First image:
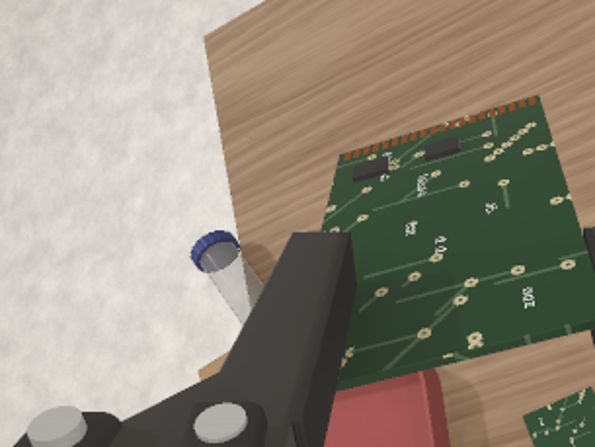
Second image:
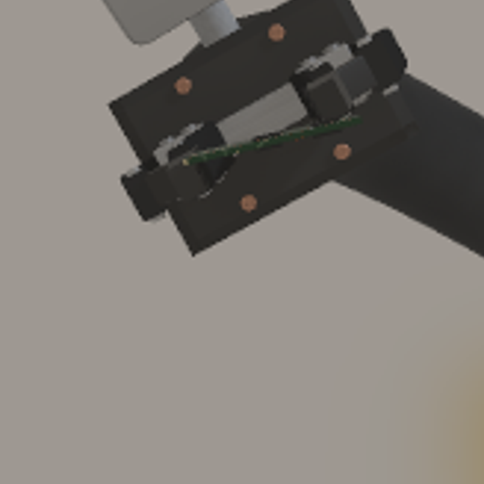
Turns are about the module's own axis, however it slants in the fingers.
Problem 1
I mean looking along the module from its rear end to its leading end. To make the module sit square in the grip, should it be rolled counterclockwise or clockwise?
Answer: clockwise

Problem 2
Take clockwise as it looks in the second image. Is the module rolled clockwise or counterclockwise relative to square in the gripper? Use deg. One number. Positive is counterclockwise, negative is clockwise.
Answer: -16

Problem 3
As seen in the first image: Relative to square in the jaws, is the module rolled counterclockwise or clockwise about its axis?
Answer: counterclockwise

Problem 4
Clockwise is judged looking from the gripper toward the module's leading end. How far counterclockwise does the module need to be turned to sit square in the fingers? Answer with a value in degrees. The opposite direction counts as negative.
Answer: -16

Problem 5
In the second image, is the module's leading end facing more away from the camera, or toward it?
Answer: toward
